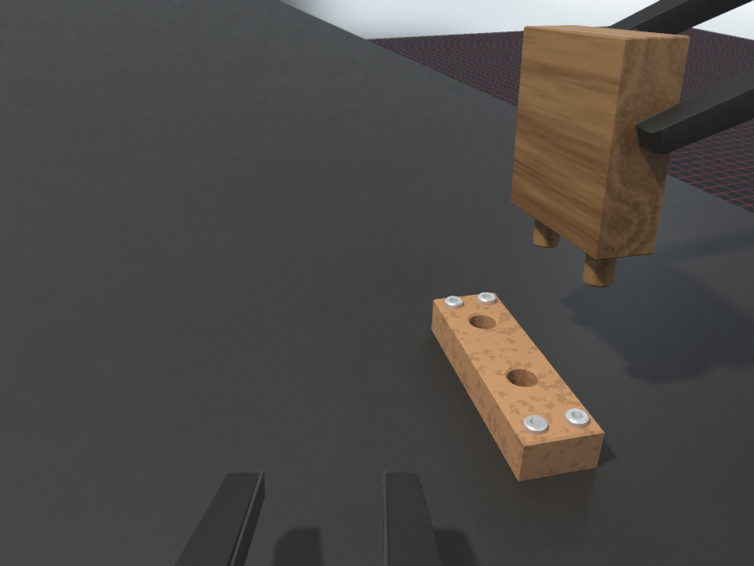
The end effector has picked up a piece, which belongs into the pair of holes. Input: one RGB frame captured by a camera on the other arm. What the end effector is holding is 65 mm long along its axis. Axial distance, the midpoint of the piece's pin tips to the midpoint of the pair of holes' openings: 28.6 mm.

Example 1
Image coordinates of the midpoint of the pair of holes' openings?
(501, 346)
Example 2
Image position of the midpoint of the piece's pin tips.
(569, 261)
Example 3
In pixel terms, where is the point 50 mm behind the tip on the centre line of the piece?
(590, 89)
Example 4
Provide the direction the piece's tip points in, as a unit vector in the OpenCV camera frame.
[0.01, 0.91, 0.40]
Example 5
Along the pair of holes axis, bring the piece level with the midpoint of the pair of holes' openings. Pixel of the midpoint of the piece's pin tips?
(556, 341)
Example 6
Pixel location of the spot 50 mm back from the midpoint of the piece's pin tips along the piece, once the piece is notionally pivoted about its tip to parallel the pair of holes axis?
(599, 92)
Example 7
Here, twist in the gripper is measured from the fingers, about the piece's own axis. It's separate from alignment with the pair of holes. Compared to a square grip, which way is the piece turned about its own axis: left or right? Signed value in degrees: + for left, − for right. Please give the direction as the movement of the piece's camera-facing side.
0
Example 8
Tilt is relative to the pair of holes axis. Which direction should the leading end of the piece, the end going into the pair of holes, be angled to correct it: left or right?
left
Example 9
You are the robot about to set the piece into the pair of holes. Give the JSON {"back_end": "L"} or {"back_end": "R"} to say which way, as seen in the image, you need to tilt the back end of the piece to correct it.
{"back_end": "R"}
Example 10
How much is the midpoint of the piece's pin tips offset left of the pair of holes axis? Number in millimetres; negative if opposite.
-16.4
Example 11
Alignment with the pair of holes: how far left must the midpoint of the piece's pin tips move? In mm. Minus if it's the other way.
16.4
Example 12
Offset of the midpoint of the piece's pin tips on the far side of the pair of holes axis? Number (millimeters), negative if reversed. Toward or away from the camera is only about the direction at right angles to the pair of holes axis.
8.3
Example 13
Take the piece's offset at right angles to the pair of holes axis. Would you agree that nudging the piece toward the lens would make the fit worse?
No
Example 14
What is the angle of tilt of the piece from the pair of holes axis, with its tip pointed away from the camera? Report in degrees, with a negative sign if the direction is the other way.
-5
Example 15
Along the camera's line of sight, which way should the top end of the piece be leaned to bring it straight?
Toward the camera
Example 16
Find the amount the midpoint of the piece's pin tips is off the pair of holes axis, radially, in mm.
18.4 mm
